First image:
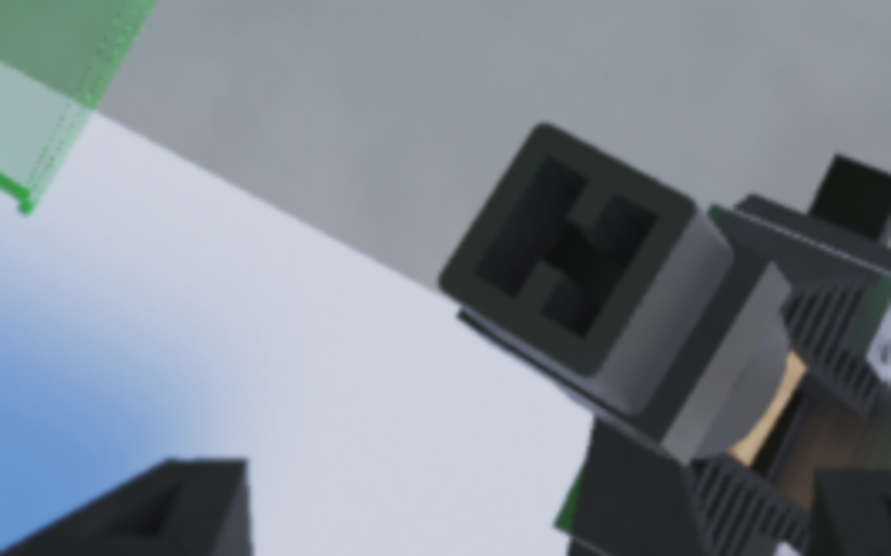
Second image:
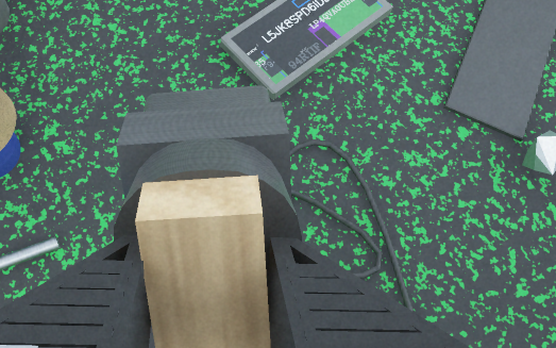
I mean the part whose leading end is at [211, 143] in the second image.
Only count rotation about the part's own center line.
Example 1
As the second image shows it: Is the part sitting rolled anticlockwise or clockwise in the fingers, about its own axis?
anticlockwise
